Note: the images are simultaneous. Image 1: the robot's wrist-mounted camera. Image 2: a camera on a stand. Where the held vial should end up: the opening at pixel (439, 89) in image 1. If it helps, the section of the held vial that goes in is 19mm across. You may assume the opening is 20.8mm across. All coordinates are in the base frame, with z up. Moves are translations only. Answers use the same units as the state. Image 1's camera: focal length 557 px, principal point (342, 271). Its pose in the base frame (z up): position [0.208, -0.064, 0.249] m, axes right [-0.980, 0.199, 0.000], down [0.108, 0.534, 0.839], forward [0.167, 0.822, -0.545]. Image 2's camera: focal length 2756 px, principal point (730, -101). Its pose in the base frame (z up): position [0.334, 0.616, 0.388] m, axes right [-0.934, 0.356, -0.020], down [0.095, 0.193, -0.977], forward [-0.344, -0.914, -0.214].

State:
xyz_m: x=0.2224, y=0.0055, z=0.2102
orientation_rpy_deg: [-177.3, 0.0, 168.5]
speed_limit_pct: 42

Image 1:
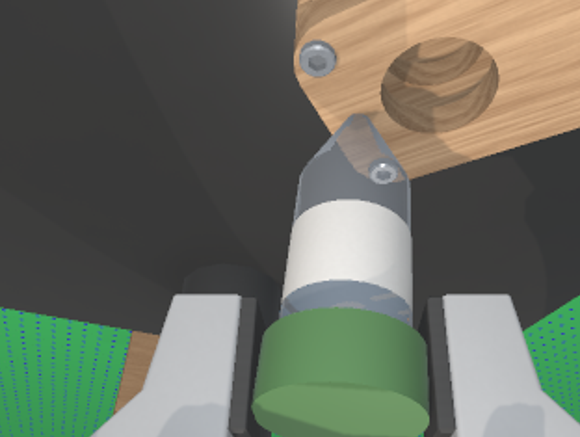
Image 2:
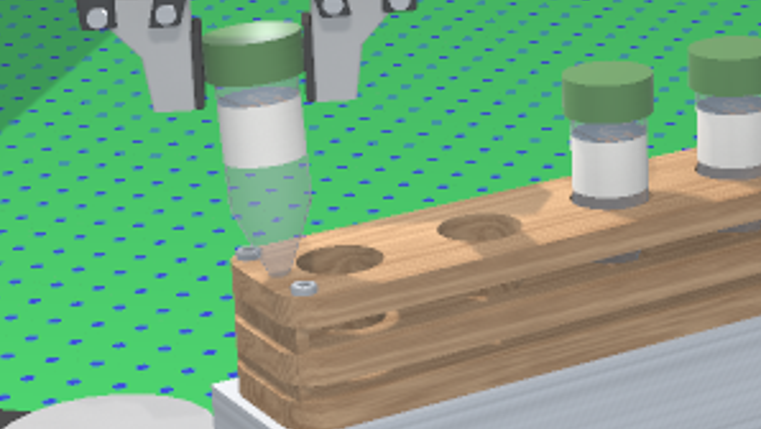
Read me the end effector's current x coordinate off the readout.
0.2224 m
